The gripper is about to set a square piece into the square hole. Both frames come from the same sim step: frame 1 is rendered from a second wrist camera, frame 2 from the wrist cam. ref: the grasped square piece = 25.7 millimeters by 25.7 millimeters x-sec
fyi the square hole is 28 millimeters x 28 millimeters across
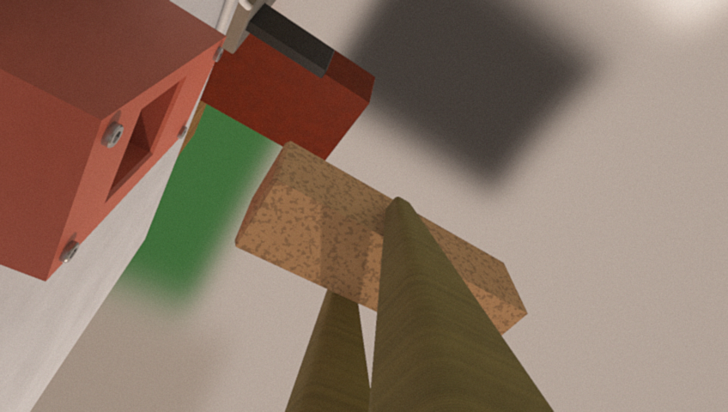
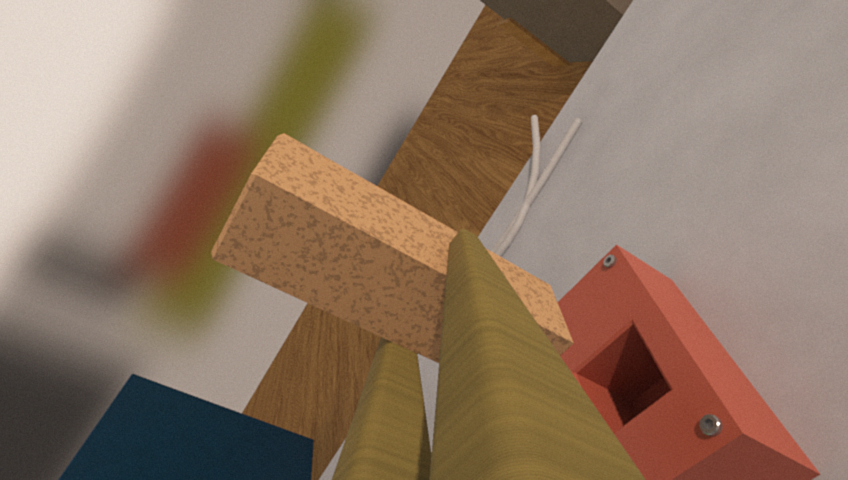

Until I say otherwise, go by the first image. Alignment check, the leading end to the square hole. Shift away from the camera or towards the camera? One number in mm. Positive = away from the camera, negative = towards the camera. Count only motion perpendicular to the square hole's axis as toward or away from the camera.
0
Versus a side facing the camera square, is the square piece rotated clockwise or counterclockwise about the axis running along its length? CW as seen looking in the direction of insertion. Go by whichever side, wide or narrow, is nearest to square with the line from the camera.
Counterclockwise
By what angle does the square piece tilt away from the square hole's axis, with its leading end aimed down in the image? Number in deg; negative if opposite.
0
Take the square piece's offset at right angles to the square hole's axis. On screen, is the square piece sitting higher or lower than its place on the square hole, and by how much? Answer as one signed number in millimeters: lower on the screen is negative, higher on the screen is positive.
+1 mm
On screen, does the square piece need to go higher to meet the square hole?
No
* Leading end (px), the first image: [260, 189]
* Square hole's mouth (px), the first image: [148, 135]
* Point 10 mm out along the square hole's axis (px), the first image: [183, 154]
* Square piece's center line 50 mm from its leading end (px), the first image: [397, 260]
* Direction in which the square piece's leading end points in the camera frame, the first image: [-0.83, -0.46, -0.31]
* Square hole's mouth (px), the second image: [616, 379]
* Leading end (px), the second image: [535, 340]
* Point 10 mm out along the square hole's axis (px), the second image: [593, 368]
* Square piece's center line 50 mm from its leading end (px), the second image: [395, 268]
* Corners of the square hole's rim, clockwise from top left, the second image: [574, 372], [631, 322], [668, 388], [599, 440]
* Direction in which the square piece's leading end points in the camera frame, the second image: [0.83, 0.46, 0.31]
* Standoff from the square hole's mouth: 33 mm
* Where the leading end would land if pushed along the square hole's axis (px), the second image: [613, 380]
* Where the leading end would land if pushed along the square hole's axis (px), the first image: [149, 132]
